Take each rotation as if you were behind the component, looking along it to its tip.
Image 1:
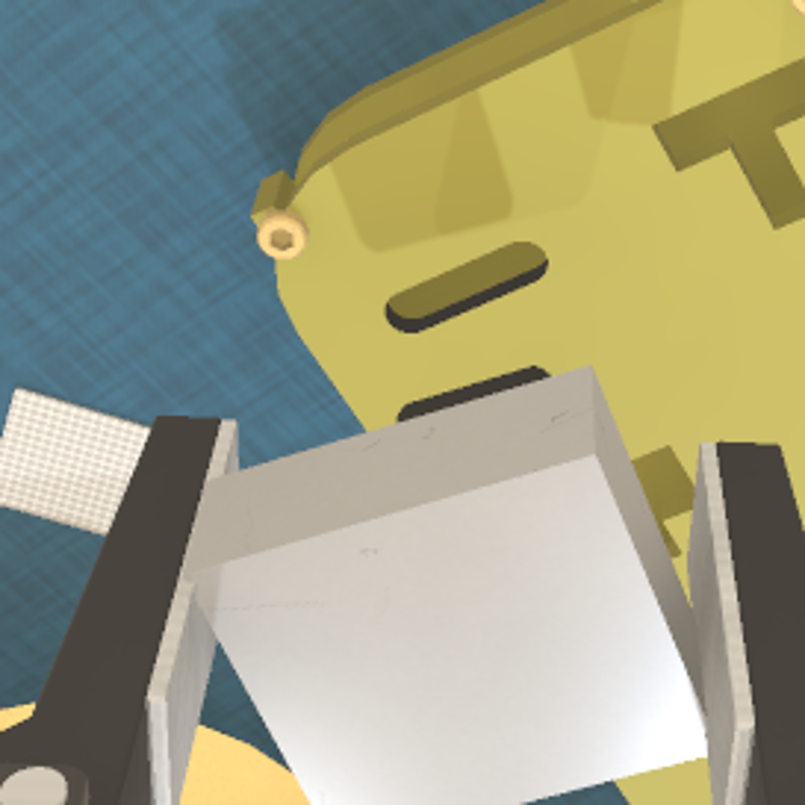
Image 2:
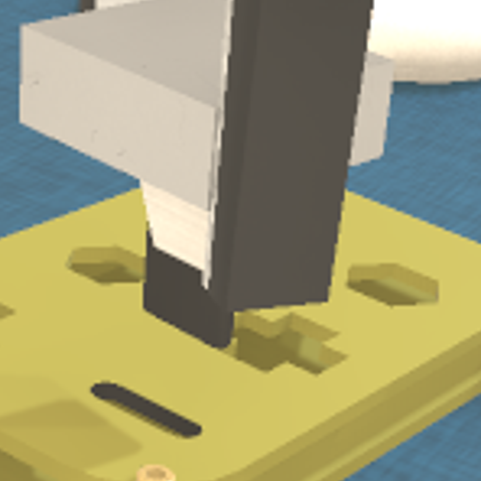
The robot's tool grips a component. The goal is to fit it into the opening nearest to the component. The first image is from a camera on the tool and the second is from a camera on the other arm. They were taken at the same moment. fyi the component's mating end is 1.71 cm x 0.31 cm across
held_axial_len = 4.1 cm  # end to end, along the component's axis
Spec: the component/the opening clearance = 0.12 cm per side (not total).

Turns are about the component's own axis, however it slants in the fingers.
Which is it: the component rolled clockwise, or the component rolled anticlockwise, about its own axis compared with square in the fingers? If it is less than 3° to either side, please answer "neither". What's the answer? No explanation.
anticlockwise
